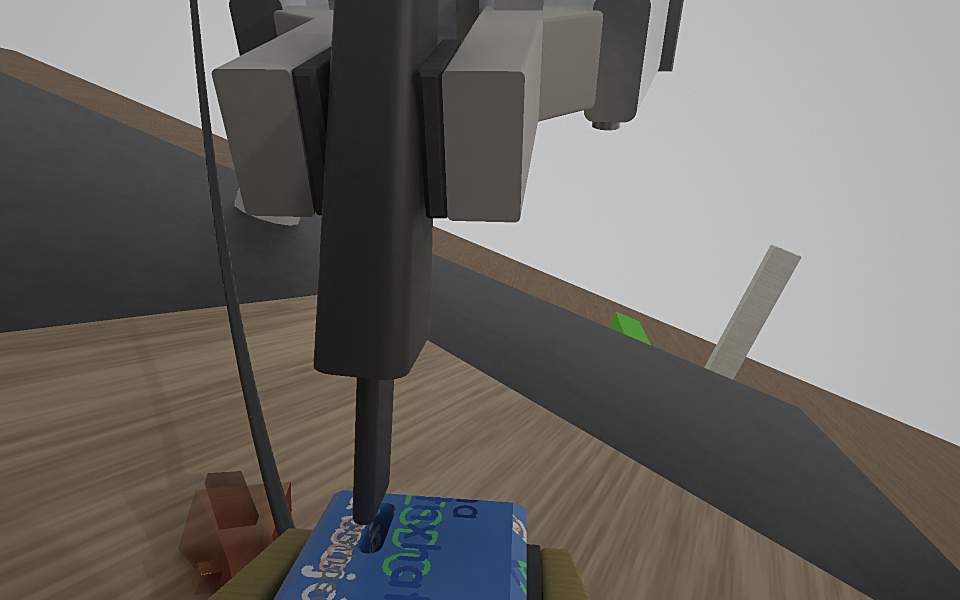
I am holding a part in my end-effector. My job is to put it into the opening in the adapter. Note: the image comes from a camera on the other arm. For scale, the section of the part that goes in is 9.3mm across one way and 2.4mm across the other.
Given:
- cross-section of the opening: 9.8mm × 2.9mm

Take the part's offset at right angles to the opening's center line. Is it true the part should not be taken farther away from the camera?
No
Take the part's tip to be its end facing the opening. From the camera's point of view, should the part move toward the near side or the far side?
Toward the far side.
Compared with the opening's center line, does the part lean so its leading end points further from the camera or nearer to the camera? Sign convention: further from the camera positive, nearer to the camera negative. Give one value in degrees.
1
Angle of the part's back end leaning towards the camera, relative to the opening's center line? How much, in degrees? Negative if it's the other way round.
1
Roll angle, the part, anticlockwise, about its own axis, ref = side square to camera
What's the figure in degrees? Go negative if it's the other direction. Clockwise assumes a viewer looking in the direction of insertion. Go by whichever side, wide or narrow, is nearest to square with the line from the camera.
-13
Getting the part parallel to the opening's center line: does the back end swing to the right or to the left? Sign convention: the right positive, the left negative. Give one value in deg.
-3
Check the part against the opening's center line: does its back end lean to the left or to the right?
Right
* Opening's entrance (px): [377, 526]
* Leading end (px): [371, 501]
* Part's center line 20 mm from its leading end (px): [378, 333]
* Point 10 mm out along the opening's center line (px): [377, 450]
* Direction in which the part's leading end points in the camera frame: [-0.08, 0.97, 0.24]
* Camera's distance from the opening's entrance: 7.6 cm
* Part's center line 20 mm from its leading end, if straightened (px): [369, 332]
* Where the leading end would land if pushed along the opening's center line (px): [372, 539]
